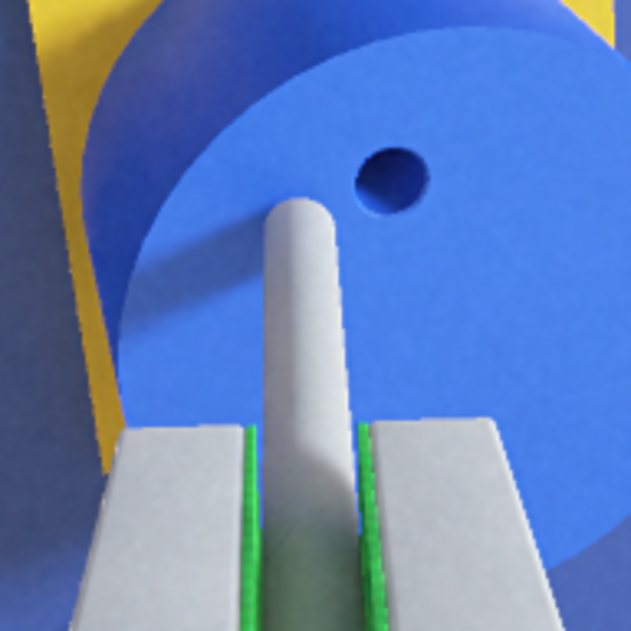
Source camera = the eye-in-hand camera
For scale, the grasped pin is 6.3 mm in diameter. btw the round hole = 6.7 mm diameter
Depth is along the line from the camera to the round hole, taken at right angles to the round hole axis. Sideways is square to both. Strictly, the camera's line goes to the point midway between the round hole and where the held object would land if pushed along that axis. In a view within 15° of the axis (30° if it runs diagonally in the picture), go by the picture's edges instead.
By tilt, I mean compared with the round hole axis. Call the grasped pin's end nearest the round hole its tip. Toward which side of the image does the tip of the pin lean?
Right

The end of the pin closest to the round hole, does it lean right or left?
It leans right.

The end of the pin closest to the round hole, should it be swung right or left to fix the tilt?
It should be swung left.

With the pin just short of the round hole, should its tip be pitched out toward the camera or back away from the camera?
Out toward the camera

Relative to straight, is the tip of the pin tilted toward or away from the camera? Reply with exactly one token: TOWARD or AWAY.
AWAY

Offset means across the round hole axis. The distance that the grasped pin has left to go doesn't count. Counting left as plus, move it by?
-9.3 mm

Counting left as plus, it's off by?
9.3 mm
